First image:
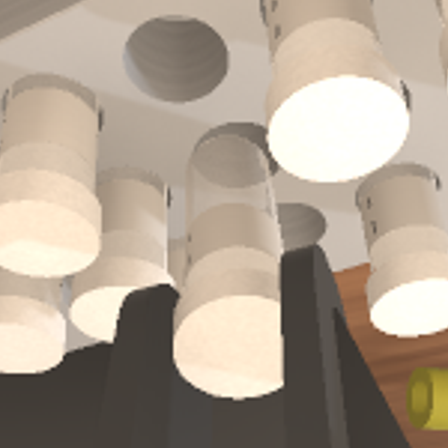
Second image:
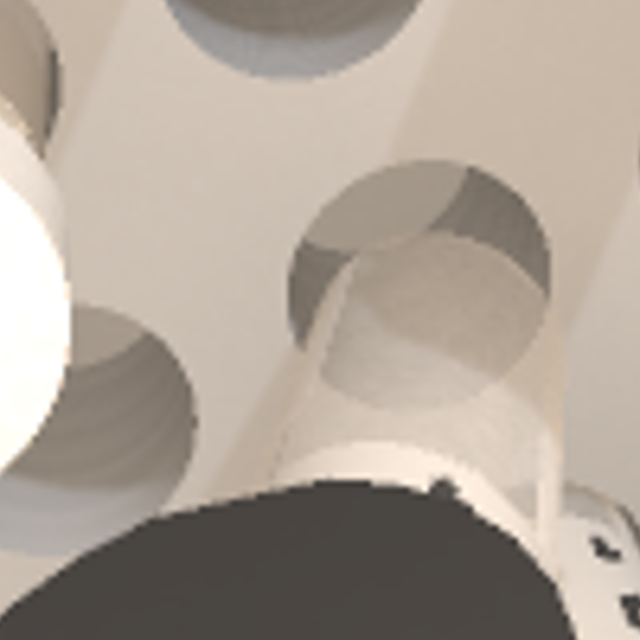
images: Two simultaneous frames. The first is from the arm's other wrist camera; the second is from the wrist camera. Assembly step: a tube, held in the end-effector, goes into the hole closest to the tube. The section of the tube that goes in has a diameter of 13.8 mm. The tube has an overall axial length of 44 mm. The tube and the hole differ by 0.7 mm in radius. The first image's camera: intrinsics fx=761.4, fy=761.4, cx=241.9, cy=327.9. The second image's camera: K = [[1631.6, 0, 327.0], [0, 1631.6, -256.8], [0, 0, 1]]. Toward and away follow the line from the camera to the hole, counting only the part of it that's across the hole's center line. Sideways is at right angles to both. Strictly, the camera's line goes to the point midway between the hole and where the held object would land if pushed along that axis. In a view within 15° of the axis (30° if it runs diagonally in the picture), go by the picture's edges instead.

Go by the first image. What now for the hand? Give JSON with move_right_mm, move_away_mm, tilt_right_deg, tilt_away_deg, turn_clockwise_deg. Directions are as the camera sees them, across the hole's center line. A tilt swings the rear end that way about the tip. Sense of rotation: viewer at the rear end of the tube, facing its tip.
{"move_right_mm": 2.0, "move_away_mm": -0.7, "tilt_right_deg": -1, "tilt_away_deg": 18, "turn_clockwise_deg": 0}
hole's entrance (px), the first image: (238, 156)
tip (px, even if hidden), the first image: (227, 171)
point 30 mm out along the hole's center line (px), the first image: (248, 307)
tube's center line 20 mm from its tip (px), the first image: (232, 238)
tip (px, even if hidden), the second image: (439, 344)
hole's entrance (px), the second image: (420, 287)
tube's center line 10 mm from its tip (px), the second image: (419, 444)
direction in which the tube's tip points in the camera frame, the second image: [0.16, -0.13, 0.98]
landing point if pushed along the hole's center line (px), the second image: (429, 320)
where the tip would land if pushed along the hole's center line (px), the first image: (226, 160)

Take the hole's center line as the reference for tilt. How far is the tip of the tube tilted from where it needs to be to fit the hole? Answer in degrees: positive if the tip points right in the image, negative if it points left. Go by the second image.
+16°

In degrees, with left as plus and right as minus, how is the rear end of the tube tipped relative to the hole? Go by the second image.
+16°
